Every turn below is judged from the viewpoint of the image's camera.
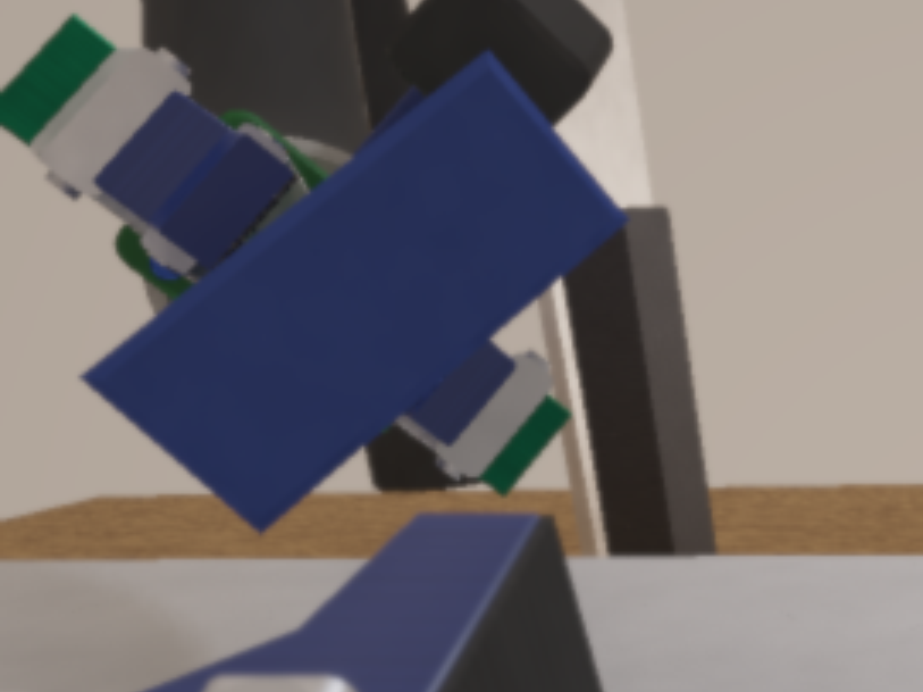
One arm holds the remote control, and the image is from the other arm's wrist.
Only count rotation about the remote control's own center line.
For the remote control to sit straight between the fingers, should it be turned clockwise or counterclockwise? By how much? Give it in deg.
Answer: 9° counterclockwise
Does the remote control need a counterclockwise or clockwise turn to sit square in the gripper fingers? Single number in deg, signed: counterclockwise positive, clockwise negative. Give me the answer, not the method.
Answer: +9
